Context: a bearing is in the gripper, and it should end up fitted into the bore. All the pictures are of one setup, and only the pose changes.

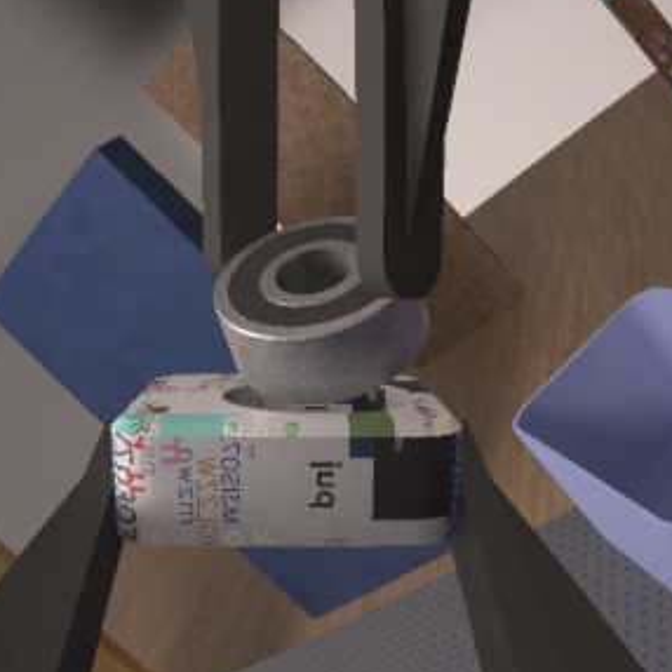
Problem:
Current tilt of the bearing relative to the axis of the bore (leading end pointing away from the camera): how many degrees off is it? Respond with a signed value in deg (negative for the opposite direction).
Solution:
+32
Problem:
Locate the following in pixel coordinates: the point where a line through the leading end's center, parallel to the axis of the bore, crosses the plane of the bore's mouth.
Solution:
[330, 397]

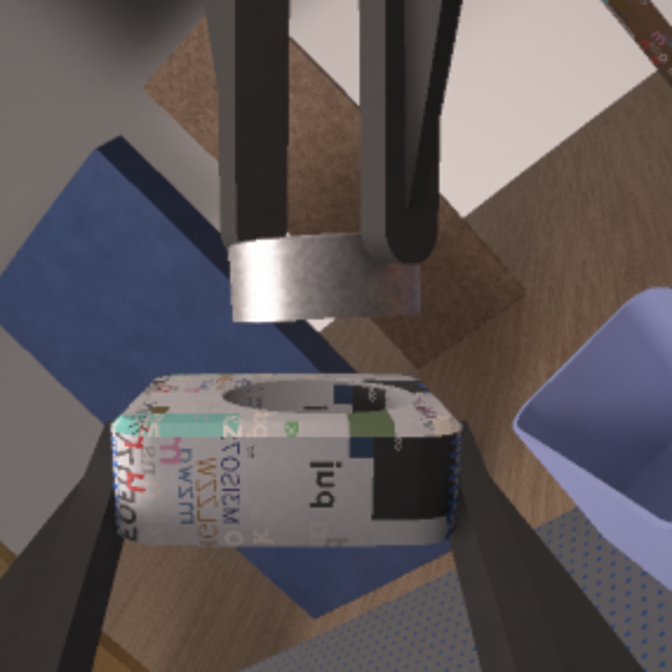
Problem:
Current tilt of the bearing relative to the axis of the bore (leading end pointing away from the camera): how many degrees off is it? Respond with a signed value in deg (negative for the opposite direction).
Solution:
-4
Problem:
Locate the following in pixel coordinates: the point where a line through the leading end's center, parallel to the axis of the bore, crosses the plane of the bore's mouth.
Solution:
[326, 390]

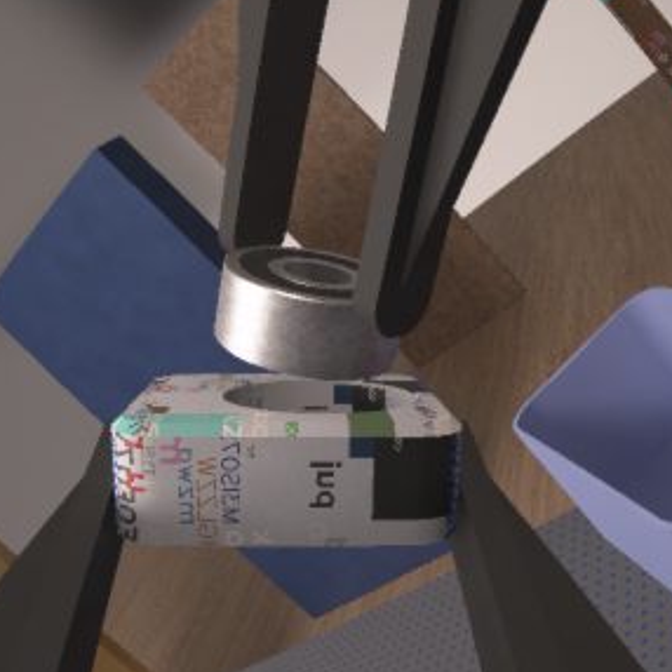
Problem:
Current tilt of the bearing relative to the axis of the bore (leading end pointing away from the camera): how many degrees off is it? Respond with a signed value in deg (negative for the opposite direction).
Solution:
+14
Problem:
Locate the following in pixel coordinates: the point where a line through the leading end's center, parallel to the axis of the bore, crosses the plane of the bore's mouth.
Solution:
[305, 386]

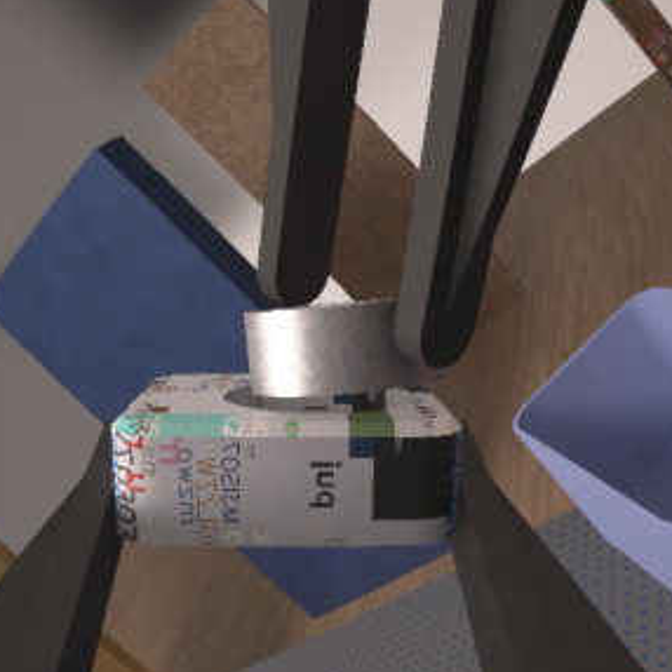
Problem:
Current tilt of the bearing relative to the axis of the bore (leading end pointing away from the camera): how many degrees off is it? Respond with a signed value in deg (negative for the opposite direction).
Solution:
-4
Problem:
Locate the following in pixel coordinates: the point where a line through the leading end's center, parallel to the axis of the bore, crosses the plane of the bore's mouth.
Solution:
[350, 399]

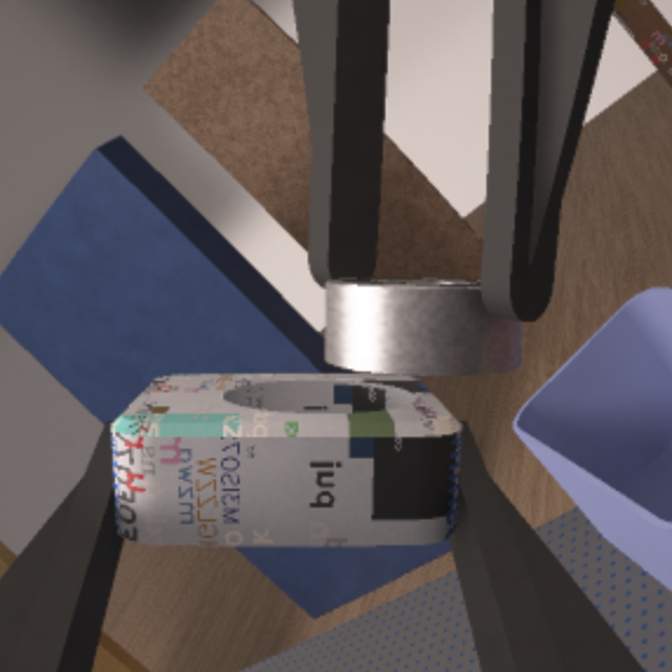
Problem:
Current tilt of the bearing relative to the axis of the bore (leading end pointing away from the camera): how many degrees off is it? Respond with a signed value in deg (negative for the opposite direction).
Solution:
0
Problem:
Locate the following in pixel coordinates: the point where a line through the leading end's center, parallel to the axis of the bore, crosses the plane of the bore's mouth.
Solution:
[422, 398]

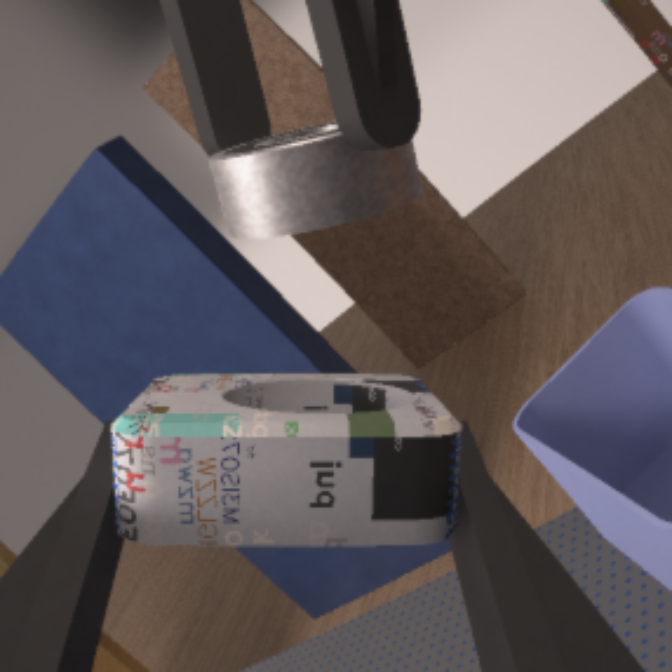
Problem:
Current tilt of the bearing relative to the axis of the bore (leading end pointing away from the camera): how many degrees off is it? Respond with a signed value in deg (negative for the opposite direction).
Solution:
+12
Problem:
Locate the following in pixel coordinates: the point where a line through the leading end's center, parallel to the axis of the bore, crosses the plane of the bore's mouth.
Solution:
[324, 396]

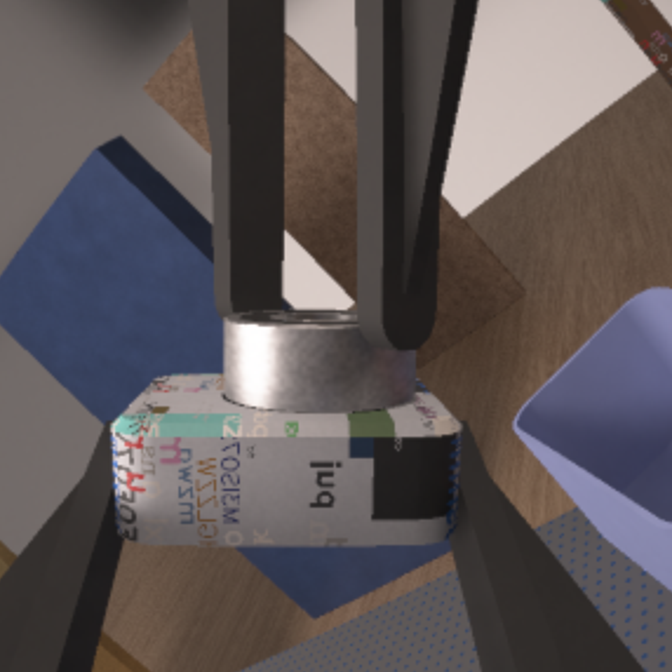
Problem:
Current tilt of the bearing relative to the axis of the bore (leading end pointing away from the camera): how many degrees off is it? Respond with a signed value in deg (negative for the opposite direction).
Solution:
0
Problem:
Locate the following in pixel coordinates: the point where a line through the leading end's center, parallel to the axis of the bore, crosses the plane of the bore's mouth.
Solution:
[319, 393]

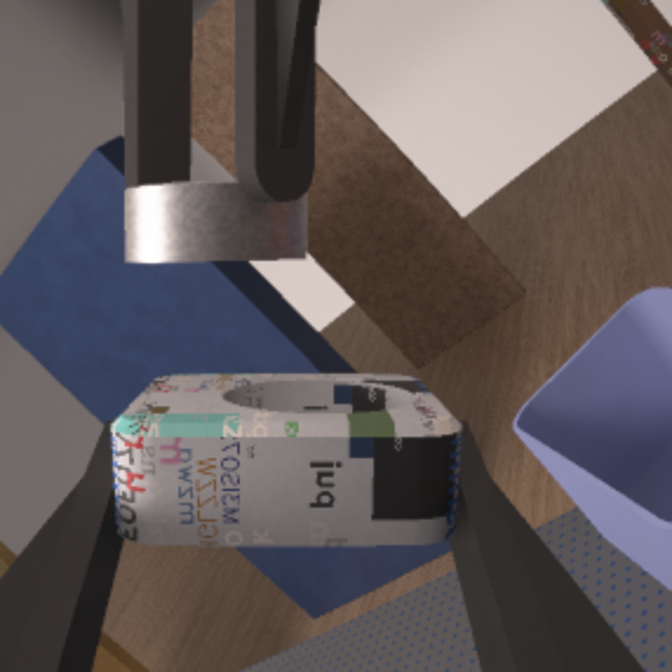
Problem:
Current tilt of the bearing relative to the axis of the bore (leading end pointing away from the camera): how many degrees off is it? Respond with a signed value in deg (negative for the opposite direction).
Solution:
0
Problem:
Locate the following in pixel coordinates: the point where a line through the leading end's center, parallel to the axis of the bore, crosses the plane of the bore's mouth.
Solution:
[217, 383]
